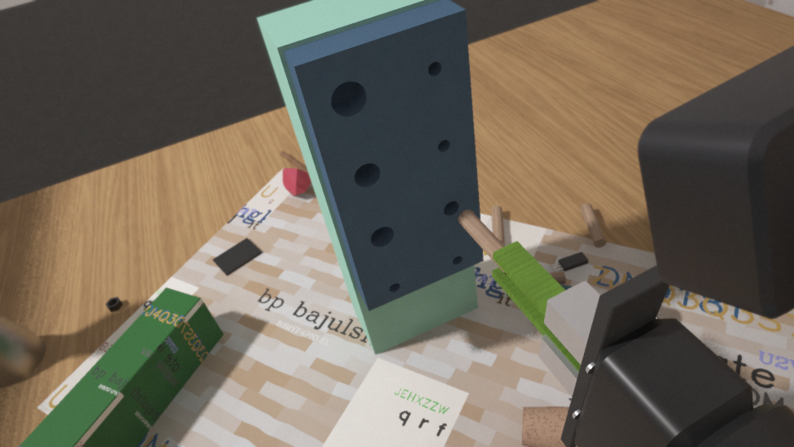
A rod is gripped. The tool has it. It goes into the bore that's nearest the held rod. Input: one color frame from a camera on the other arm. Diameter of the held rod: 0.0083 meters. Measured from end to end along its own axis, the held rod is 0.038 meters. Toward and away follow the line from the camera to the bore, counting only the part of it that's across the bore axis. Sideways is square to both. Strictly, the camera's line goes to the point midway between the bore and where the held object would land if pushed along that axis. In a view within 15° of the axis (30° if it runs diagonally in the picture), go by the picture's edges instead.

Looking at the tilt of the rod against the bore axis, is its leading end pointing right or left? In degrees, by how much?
left, 2 degrees
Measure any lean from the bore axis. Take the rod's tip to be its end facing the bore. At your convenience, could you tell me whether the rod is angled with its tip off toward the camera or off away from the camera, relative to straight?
Toward
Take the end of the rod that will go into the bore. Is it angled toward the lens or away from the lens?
Toward the lens
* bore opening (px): (451, 208)
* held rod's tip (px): (465, 216)
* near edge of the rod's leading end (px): (461, 212)
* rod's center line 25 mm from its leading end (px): (495, 249)
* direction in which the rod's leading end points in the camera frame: [-0.46, -0.60, 0.66]
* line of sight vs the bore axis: 46 degrees
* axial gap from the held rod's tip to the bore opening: 8.9 mm
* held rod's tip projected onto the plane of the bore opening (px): (456, 206)
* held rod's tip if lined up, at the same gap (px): (460, 218)
